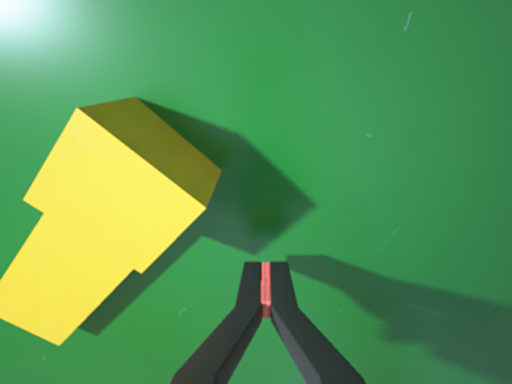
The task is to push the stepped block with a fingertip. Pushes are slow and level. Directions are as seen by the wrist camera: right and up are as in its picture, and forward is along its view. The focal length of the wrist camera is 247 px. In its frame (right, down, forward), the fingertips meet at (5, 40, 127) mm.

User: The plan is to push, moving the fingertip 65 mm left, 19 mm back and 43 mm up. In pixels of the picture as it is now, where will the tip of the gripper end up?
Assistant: (120, 185)

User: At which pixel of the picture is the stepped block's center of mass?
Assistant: (98, 233)

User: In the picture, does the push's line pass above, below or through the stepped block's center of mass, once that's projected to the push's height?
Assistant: Above it

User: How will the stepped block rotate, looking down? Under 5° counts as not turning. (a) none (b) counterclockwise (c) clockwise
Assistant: b

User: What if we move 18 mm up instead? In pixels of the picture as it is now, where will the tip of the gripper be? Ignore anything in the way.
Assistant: (265, 234)

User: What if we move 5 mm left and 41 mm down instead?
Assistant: (255, 348)

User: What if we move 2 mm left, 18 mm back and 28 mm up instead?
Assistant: (264, 219)
